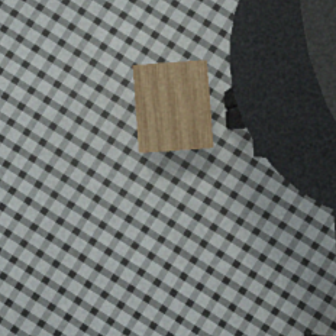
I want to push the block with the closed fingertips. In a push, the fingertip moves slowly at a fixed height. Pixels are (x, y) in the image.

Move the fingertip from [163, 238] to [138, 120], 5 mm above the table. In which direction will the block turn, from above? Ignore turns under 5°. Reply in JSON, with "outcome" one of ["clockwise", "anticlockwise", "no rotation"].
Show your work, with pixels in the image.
In the image, it goes mostly up.
The center of mass is at [169, 111]. Projected to the push's height, it's at [166, 114].
The push's line passes left of the center of mass.
Pushing up, left of the center of mass, turns it clockwise.
Answer: {"outcome": "clockwise"}
